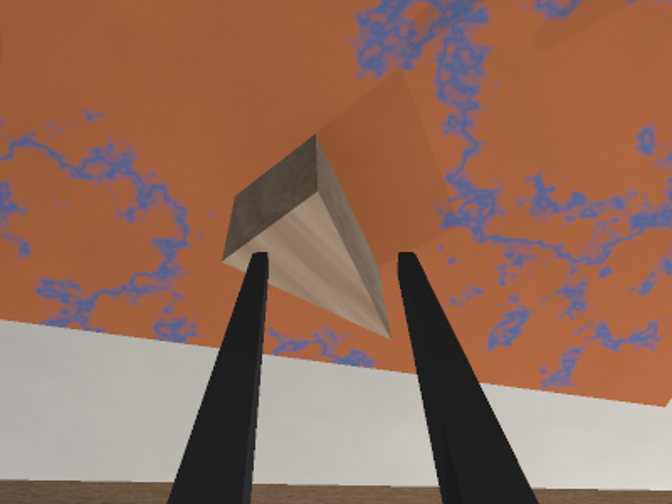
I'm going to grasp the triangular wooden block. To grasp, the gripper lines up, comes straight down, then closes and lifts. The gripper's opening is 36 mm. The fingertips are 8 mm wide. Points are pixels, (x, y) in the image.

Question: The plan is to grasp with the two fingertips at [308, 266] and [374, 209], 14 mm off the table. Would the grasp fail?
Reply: No.
